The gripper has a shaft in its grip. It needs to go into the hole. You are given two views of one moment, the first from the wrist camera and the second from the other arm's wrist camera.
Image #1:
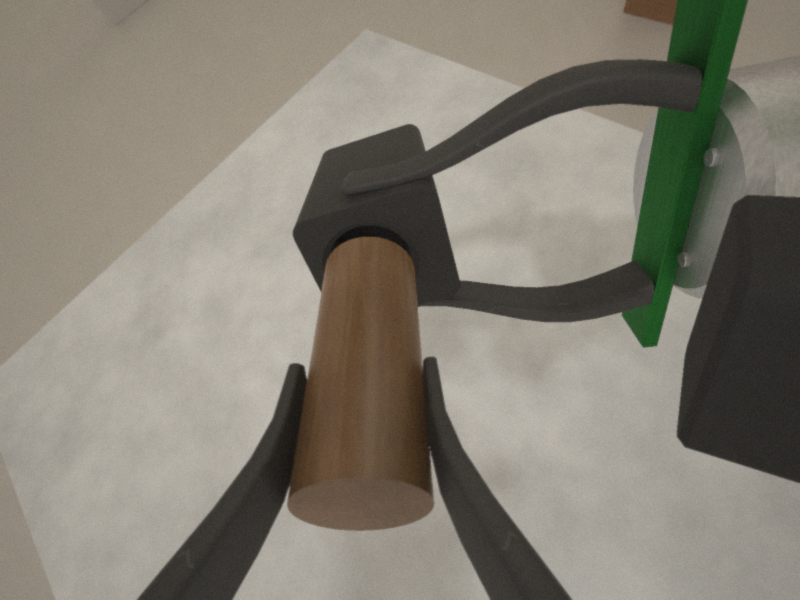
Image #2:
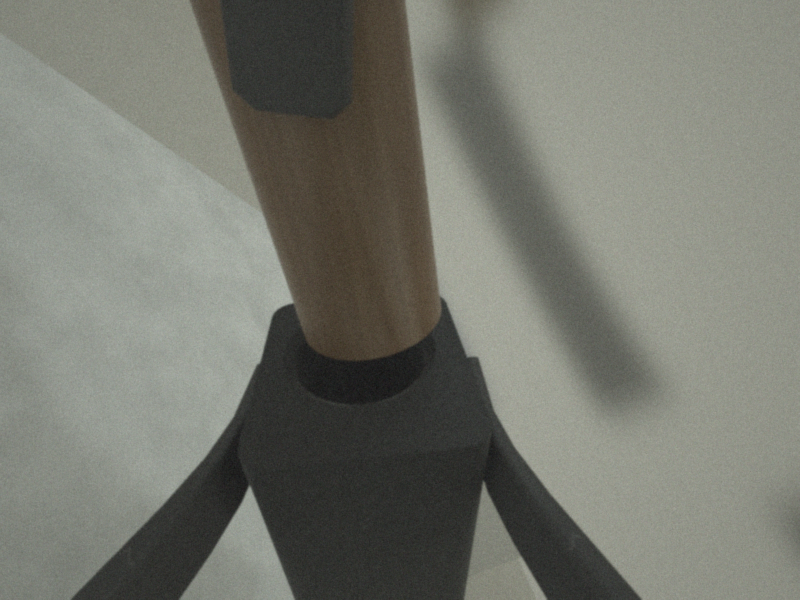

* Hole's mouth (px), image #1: (370, 266)
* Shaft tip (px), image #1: (370, 273)
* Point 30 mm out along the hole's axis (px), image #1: (368, 323)
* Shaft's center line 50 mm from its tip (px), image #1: (365, 415)
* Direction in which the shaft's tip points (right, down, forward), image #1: [-0.03, -0.70, 0.72]
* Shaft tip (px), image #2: (372, 314)
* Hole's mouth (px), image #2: (360, 347)
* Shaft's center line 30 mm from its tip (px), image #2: (338, 166)
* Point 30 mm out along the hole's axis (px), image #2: (347, 218)
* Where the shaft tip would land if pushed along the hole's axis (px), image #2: (374, 349)
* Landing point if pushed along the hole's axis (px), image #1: (371, 258)
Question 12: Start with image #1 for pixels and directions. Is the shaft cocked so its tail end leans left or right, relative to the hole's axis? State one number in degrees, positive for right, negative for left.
0.4
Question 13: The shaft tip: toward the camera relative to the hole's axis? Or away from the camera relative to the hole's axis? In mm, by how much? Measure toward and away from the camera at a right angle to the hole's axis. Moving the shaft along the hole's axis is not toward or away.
Toward, 3.3 mm
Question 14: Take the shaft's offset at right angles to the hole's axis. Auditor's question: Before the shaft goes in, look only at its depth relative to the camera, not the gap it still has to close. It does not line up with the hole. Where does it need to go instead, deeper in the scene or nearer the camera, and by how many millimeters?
Deeper in the scene, 3.3 mm
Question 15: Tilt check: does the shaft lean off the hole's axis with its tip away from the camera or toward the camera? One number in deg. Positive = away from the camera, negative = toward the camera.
-7.6
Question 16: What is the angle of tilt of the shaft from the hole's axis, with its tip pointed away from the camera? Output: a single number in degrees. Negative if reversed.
-7.6
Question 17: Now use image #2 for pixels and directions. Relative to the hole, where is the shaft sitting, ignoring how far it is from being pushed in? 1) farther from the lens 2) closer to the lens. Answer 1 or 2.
2
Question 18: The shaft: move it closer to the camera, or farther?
Farther
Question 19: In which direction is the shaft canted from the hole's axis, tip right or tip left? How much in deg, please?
Right, 7.2°
